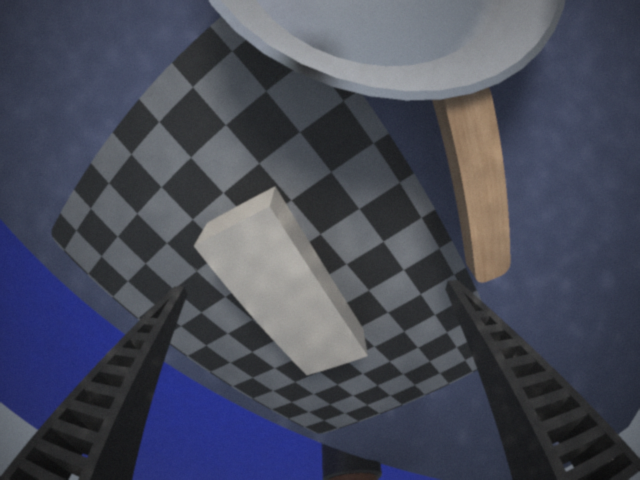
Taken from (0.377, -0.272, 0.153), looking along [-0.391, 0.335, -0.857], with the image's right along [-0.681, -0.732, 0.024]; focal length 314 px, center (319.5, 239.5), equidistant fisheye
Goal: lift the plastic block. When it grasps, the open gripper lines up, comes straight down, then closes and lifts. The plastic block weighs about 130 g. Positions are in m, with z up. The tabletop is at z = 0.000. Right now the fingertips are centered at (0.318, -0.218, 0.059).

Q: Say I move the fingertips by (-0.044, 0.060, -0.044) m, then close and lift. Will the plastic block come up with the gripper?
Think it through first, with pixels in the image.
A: Open fingertips: (214, 331) and (377, 330)
Their height above the table: 0.015 m
Way in: clear.
The fingers overlap it by 0.011 m from their tips.
Width at the pads: 0.049 m
Once gripped, the pads press on it about 20° from head-on.
Weight: about 130 g
Center of mass: (292, 296), 0.033 m horizontally from the middle of where it's gripped
The pads can hold that.
Answer: Yes

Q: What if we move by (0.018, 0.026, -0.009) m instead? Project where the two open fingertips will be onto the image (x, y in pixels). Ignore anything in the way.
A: (135, 284) and (368, 283)

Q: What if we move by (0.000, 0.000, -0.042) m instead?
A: (211, 239) and (418, 234)

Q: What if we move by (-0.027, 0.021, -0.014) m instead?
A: (215, 323) and (426, 318)

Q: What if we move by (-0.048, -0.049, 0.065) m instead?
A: (373, 451) and (634, 375)

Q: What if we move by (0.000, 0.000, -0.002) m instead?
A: (187, 287) and (444, 281)

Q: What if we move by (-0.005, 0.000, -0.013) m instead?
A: (202, 278) and (441, 273)

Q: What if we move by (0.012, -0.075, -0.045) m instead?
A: (297, 118) and (513, 130)

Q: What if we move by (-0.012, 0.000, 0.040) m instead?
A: (182, 383) and (493, 370)
